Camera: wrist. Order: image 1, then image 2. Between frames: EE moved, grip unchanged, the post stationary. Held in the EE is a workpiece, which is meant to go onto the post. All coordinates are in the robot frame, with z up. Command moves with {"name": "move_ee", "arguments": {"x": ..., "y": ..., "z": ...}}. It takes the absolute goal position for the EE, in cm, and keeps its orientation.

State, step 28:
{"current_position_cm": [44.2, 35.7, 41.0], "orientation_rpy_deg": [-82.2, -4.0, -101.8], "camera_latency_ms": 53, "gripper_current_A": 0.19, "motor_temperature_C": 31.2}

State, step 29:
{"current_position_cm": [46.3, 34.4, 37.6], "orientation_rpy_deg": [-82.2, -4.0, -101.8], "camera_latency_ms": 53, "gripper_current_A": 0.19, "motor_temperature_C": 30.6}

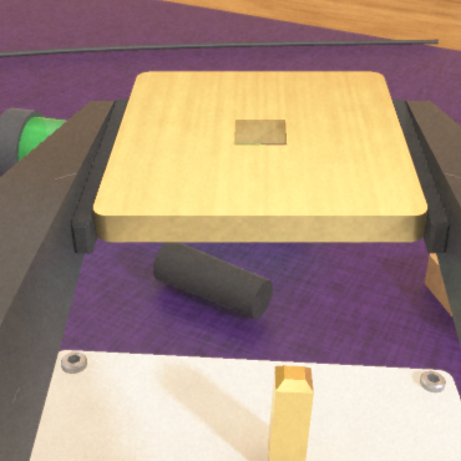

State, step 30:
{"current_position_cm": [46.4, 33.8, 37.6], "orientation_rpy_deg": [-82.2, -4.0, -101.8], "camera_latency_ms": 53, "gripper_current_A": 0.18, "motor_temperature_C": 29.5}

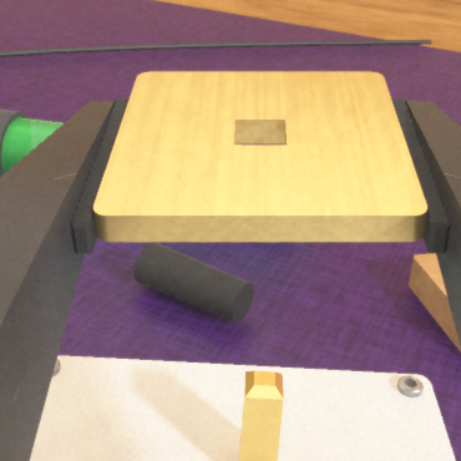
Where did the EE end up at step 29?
[46.3, 34.4, 37.6]
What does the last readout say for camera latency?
53 ms
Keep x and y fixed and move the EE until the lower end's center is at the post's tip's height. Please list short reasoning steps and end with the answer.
Now at [46.4, 33.8, 37.6]
Move by [0.0, 0.0, -4.6]
x: 46.4 + 0.0 = 46.4
y: 33.8 + 0.0 = 33.8
z: 37.6 - 4.6 = 33.0
Final answer: {"name": "move_ee", "arguments": {"x": 46.4, "y": 33.8, "z": 33.0}}
